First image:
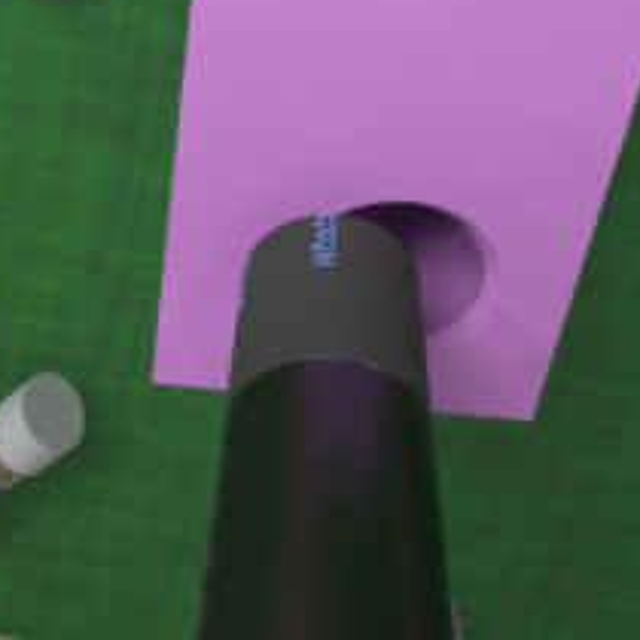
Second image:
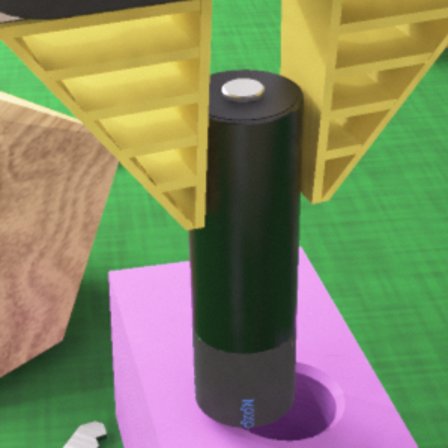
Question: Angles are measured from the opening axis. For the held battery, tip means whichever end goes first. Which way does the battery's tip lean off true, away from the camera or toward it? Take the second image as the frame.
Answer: Away
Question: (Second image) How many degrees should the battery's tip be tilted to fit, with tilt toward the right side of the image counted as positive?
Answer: -1.5°
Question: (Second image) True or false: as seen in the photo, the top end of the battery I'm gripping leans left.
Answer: True
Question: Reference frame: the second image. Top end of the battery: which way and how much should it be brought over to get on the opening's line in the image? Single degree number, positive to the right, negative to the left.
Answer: 1.5°
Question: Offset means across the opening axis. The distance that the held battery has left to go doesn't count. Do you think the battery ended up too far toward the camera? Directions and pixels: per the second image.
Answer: Yes
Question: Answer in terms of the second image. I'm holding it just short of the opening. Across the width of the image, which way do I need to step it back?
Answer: To the right.
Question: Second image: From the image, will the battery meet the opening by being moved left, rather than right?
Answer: No
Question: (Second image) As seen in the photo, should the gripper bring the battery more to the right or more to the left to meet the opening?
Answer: It should bring it more to the right.
